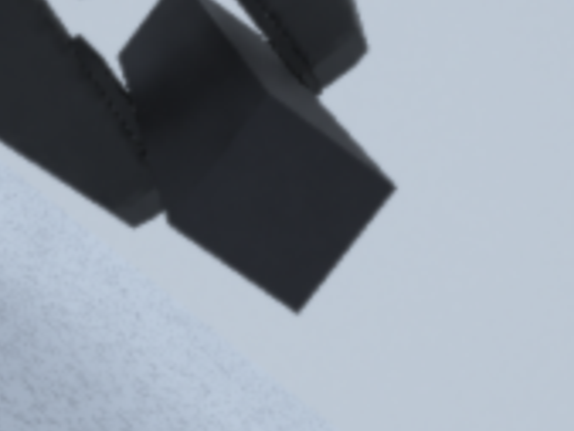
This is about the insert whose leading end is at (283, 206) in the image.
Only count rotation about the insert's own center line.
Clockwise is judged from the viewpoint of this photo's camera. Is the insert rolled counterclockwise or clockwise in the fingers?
Counterclockwise
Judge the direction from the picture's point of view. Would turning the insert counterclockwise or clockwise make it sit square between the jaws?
Clockwise
